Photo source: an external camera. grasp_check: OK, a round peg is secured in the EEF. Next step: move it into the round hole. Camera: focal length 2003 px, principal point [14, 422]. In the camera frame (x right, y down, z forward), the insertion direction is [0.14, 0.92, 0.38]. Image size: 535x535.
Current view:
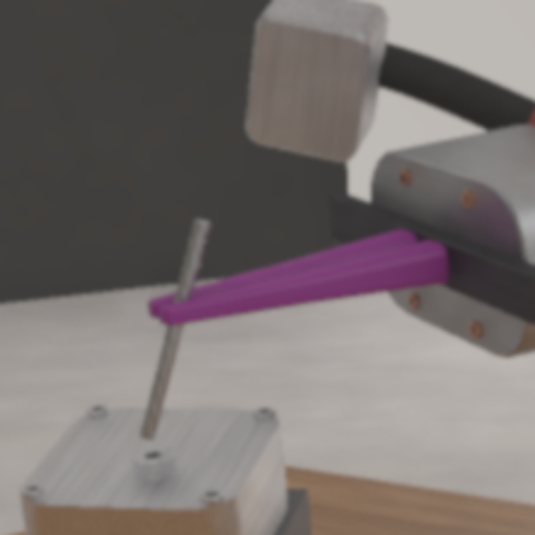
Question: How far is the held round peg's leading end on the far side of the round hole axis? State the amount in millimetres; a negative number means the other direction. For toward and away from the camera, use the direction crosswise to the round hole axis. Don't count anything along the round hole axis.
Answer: -8.9
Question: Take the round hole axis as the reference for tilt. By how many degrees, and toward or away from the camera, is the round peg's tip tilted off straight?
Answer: 7.4 degrees, toward the camera.
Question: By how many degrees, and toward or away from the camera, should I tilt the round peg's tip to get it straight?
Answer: 7.4 degrees, away from the camera.
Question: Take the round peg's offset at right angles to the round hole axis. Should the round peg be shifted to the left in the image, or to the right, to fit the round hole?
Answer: It should be shifted to the right.
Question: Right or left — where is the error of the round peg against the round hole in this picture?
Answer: Left
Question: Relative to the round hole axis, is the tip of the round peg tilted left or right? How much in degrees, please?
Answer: 20.7 degrees left
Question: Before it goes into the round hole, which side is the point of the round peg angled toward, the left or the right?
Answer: It's angled toward the left.
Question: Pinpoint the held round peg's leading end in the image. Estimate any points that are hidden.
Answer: [147, 437]
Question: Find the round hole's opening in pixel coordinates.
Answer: [153, 454]
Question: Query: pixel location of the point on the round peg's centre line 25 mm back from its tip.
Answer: [170, 346]
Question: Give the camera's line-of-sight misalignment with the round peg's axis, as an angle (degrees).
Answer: 75.4
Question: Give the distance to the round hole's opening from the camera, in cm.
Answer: 53.3 cm
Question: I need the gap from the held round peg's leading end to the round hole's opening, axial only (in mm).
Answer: 8.9
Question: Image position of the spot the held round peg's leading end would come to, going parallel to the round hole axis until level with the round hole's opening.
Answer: [150, 468]
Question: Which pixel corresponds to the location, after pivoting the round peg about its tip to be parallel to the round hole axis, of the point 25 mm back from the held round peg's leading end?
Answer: [135, 348]
